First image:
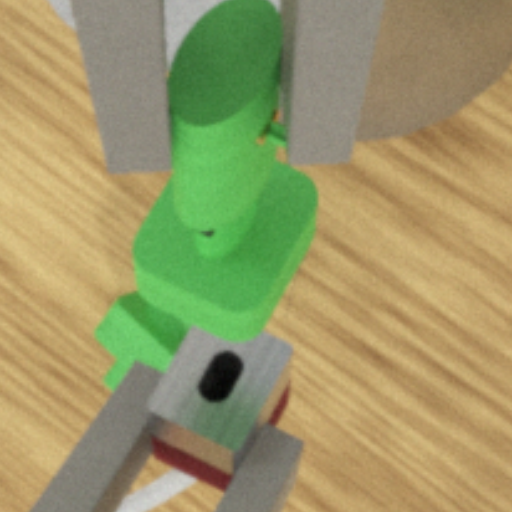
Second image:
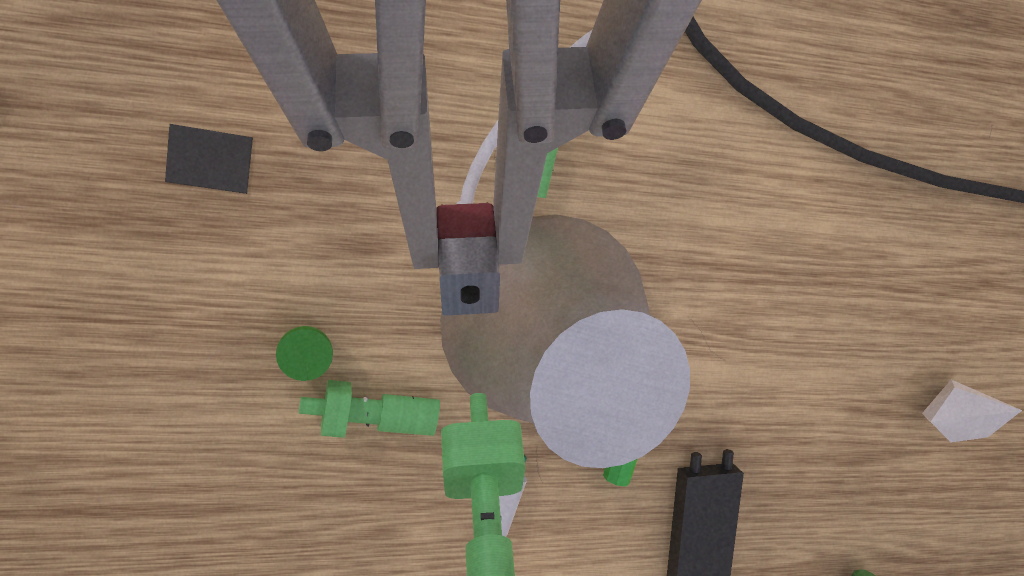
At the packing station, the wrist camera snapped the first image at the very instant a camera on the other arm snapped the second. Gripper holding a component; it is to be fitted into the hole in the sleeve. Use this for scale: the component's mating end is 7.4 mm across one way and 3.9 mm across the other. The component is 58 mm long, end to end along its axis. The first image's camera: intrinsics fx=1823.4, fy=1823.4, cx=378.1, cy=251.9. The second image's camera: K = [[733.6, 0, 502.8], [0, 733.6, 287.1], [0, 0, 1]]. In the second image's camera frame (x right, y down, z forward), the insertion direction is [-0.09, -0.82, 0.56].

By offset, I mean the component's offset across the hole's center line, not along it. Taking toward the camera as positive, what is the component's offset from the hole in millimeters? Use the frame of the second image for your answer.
-2.1 mm

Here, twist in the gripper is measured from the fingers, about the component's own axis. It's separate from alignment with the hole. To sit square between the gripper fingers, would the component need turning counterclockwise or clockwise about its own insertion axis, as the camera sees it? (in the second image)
Counterclockwise

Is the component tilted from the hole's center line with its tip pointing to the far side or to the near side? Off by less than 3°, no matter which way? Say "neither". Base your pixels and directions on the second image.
neither

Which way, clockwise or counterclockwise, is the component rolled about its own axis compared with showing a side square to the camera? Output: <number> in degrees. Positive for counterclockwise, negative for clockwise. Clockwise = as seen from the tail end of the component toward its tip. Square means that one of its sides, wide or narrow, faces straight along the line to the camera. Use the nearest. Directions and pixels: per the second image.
-2
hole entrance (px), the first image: (220,376)
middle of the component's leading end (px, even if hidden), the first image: (226,286)
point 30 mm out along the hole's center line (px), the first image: (219,295)
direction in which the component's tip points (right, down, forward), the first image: [-0.07, 0.41, 0.91]
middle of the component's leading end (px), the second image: (478,399)
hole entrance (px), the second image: (470,294)
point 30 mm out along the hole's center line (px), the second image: (477,401)
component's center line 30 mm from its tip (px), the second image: (487,527)
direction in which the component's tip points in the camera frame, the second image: [-0.09, -0.82, 0.56]
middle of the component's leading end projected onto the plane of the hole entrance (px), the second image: (470,299)
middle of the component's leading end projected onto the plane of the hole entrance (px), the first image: (226,364)
